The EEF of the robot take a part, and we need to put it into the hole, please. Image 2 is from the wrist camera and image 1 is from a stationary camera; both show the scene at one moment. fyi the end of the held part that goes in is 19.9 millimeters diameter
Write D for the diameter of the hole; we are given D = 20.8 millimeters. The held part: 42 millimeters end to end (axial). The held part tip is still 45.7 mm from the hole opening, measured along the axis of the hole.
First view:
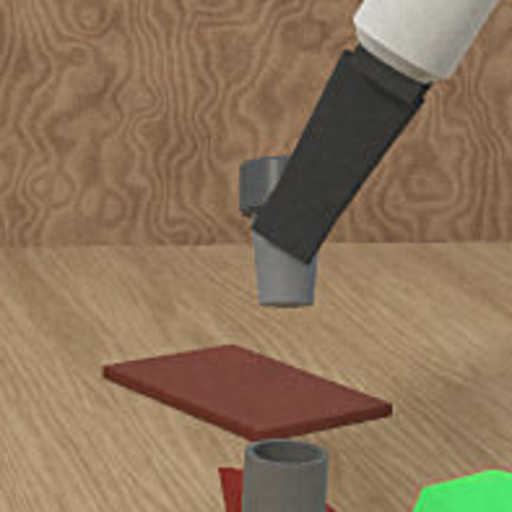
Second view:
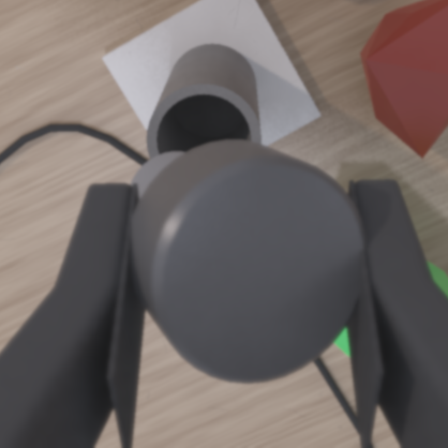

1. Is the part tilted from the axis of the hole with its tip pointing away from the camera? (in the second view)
Yes
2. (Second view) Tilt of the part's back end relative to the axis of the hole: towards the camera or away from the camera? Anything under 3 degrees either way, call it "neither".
Towards
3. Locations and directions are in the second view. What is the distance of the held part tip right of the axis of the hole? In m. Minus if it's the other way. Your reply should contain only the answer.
-0.0034
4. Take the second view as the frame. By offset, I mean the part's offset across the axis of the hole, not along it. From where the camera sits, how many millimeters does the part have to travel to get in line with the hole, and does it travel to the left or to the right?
3.4 mm, to the right
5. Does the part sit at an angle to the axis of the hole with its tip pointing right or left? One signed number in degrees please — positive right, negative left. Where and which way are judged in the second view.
-18
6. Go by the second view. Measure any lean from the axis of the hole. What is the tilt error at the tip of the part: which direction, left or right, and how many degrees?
Left, 18°
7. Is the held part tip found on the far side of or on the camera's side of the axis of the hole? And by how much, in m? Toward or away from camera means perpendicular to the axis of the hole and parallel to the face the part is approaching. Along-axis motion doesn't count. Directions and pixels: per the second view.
0.0018 m to the camera's side
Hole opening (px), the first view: (287, 452)
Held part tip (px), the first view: (286, 304)
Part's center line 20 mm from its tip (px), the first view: (286, 236)
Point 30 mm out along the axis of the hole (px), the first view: (292, 354)
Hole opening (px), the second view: (204, 140)
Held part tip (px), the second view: (174, 199)
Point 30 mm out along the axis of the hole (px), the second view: (197, 183)
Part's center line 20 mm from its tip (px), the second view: (211, 228)
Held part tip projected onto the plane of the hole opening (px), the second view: (190, 129)
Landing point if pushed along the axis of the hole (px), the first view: (277, 454)
